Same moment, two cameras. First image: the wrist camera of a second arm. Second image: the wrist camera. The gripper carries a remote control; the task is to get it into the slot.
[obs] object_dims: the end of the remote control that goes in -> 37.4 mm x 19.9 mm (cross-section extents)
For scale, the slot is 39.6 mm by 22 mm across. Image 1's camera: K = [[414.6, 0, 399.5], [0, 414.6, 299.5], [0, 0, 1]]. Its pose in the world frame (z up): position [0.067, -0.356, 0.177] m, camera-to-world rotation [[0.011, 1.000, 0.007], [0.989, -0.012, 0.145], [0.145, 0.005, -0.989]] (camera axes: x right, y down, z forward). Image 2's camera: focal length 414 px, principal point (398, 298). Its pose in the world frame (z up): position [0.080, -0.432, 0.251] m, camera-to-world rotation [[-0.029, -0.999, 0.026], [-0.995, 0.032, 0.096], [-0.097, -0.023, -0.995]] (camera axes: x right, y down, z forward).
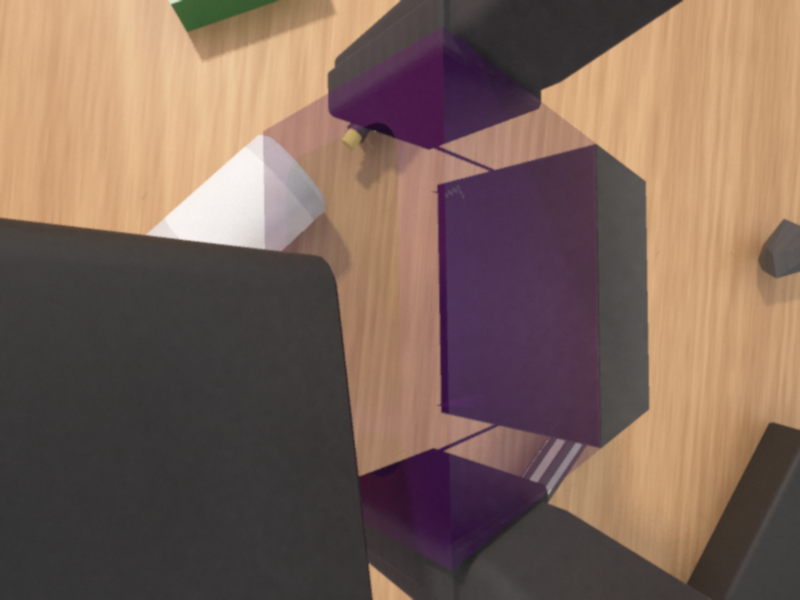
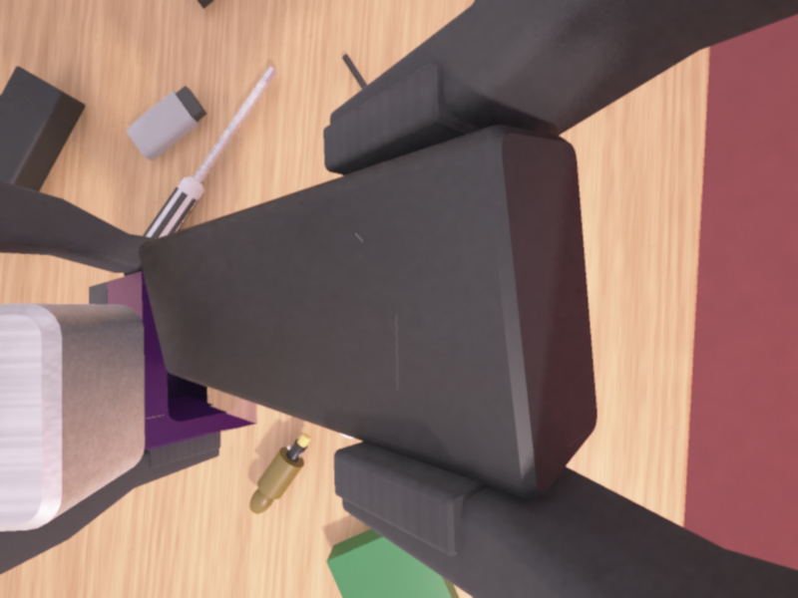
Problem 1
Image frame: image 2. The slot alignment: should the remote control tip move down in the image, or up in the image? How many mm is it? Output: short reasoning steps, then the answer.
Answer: Leading end at (189, 303), slot at (204, 354)
Gap along the axis ≈ 11.0 mm
Pushed straight in, it lands at (176, 305)
Its miss has a component of 48.3 px up in the image
Scale that way ≈ 3.21 px/mm
Offset = 48.3 / 3.21 = 15.0 mm
Answer: Down, 15.0 mm
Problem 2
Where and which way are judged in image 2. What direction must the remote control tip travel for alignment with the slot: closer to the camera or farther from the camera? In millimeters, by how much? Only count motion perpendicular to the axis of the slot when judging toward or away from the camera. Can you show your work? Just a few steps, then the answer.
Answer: Image 2: leading end at (189, 303), slot at (204, 354)
Image 1: leading end at (296, 475), slot at (335, 300)
Let g be the gap along the axis, d the offset away from image 2's camera, and s the offset downward in image 2
s ≈ -15.1 mm
In image 2 it looks -6.8 mm out along the axis: 0.37 g + 0.92 d + 0.13 s = -6.8
In image 1 it looks 3.8 mm out along the axis: 0.79 g + 0.61 d - 0.06 s = 3.8
Solving: g = 11.2 mm, d = -9.8 mm
Answer: Farther, 9.8 mm
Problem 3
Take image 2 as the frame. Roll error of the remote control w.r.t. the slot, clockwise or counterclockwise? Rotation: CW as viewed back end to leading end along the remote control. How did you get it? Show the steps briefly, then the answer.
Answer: Across its leading end, its midline runs from (175, 242) to (202, 362)
Matched to the slot, that would run from (188, 242) to (190, 365)
So it's rolled about 11° counterclockwise
Answer: Counterclockwise
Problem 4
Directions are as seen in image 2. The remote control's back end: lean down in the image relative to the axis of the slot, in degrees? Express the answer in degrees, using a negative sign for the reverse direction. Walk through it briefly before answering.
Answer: Leading end at (189, 303)
50 mm back along its center line: (280, 304)
If it were straight, that would be at (280, 296)
The difference has a component of 8.3 px down in the image
At about 4.87 px/mm, that's 8.3 / 4.87 = 1.7 mm
Its back end leans asin(1.7 / 50) = 2° that way, so its leading end points up in the image
Answer: +2
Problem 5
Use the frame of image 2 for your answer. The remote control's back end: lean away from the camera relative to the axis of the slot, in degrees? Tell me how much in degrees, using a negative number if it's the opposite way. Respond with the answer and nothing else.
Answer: 0
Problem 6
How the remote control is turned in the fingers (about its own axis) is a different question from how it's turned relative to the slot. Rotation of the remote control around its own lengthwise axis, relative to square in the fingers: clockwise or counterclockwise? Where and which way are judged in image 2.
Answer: Counterclockwise
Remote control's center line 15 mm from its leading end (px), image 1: (96, 541)
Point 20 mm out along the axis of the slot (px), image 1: (155, 303)
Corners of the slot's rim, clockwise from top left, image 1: (285, 162), (396, 112), (403, 486), (289, 440)
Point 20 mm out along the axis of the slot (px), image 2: (232, 358)
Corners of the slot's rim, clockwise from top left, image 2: (165, 292), (236, 292), (239, 409), (168, 424)
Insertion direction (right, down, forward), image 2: [-0.72, 0.04, 0.69]
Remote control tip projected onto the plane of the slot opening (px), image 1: (383, 443)
